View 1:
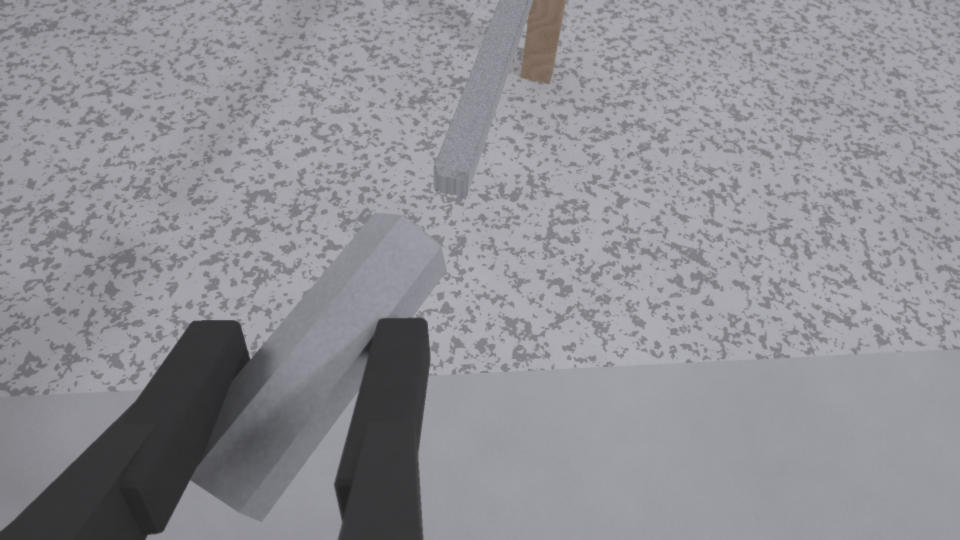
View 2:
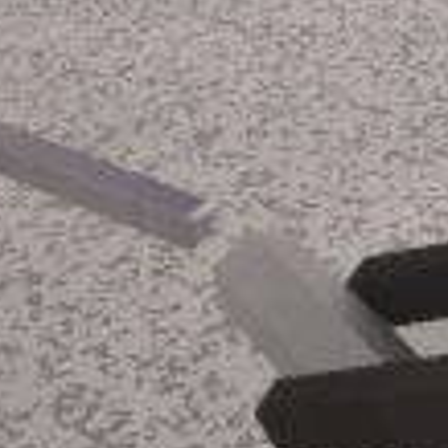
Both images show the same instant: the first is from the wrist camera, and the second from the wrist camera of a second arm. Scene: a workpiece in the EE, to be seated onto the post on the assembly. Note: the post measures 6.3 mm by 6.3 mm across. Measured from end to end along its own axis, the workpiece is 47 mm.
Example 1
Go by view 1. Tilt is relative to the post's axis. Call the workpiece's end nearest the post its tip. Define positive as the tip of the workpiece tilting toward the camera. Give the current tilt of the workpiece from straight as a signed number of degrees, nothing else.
11

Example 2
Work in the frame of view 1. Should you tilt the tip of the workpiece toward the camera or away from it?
away

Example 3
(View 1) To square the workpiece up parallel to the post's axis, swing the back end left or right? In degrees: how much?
right, 16°

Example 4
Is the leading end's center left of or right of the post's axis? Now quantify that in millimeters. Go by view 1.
left, 2.6 mm

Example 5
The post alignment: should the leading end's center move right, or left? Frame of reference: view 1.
right

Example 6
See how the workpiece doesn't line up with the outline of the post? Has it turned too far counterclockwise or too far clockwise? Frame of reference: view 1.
counterclockwise

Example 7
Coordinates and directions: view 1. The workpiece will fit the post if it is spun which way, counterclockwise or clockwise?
clockwise

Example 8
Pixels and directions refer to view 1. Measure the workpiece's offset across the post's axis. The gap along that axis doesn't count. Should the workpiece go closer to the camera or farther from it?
Closer
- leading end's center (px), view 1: (412, 240)
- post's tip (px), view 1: (449, 185)
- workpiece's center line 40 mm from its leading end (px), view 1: (248, 448)
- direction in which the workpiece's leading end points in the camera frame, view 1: [0.52, -0.75, 0.41]
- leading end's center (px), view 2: (253, 267)
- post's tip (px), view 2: (204, 227)
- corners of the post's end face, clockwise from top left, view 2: (190, 220), (214, 206), (217, 234), (194, 249)
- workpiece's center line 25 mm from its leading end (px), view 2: (346, 363)
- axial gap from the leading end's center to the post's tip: 12.6 mm
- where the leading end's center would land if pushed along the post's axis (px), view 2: (191, 242)
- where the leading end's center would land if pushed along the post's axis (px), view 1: (433, 186)

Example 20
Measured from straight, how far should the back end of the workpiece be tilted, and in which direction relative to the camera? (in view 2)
9°, away from the camera

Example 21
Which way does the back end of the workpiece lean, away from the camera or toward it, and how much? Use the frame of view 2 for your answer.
Toward the camera, 9 degrees.
